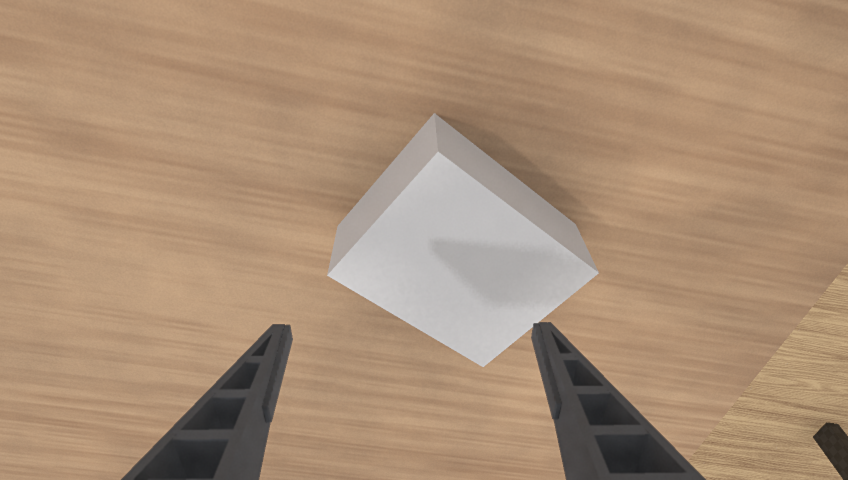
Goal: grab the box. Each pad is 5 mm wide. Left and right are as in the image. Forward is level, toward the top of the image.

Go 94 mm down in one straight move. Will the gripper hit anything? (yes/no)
yes
